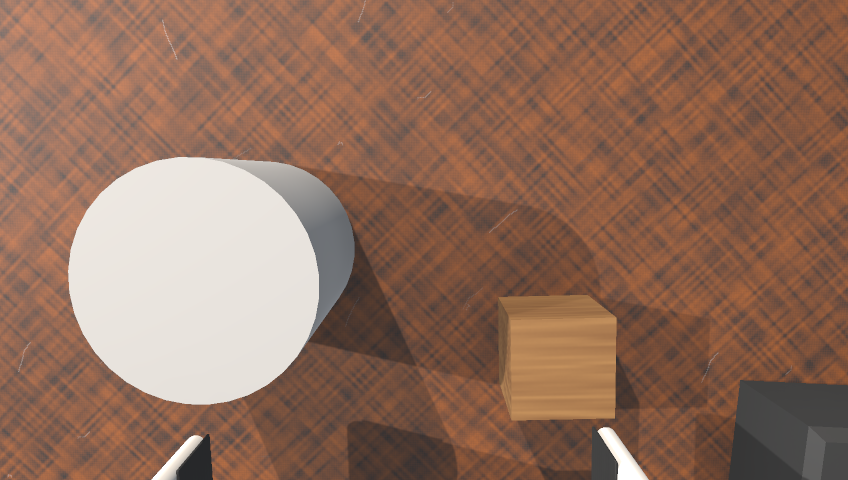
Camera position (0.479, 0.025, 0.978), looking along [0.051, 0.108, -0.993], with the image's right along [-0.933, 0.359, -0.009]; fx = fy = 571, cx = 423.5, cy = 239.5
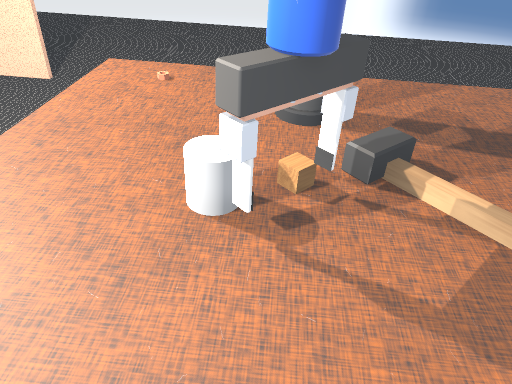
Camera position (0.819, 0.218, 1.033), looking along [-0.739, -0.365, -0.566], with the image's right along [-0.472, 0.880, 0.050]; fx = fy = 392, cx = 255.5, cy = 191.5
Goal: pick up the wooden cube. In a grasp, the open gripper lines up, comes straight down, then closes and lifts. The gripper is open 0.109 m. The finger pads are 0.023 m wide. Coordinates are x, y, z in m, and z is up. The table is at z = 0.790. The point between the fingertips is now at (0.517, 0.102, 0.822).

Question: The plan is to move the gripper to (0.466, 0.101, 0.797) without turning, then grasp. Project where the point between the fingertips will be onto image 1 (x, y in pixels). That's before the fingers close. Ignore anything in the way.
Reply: (550, 374)

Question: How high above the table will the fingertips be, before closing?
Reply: 0.007 m

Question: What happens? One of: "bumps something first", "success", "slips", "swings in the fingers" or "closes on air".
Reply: success
